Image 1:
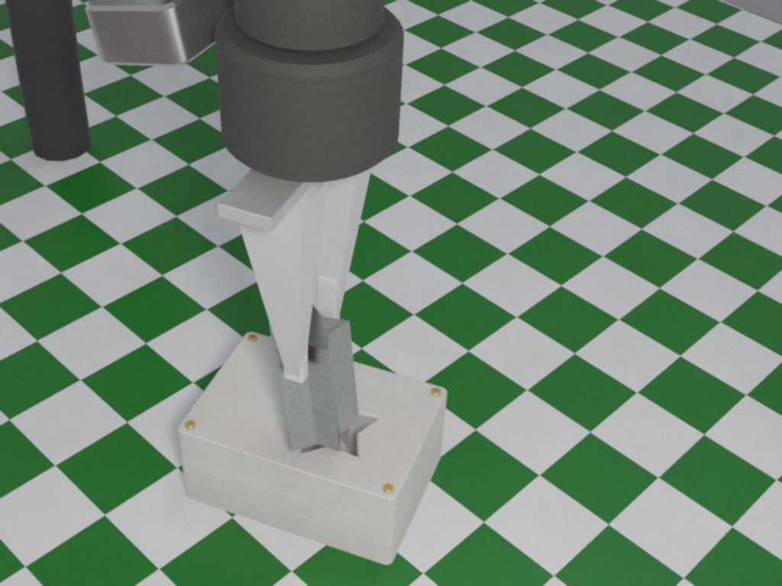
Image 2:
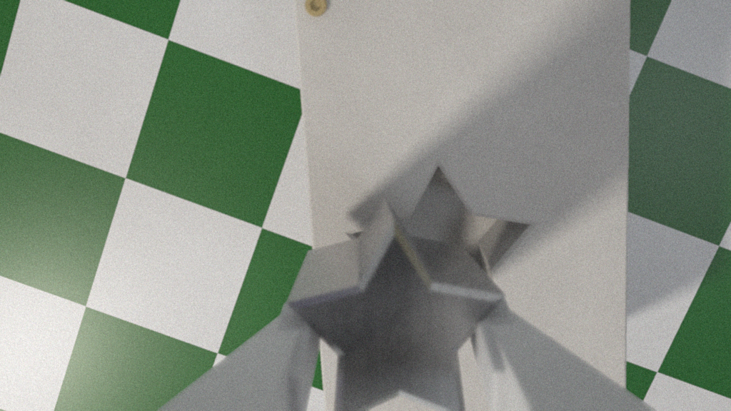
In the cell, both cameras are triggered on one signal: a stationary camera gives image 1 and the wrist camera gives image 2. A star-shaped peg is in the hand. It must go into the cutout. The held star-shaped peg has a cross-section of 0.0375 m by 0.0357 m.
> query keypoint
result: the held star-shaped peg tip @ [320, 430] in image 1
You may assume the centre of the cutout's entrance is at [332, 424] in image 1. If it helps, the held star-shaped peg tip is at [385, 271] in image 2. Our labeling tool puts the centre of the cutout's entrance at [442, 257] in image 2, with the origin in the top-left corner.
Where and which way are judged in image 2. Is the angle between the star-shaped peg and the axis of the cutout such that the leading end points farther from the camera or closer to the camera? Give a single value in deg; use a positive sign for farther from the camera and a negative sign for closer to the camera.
7

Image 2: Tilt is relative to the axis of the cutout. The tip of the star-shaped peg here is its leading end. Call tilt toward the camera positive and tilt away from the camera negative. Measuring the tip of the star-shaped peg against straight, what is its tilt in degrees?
-7°

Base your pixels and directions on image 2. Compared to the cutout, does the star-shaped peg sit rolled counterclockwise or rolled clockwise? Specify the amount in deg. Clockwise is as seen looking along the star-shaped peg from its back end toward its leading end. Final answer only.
1 deg clockwise

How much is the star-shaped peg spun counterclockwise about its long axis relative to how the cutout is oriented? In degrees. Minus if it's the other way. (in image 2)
-1

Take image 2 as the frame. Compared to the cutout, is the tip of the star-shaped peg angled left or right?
Left.

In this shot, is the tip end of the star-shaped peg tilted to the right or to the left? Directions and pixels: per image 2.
It's tilted to the left.
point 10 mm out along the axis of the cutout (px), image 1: [332, 411]
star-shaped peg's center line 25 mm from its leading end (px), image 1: [315, 391]
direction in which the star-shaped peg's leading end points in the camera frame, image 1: [0.06, 0.81, 0.58]
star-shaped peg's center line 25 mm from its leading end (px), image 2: [389, 291]
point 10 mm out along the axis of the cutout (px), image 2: [444, 268]
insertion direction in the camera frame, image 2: [0.03, -0.22, 0.98]
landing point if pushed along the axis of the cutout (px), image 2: [385, 259]
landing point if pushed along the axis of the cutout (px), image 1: [320, 444]
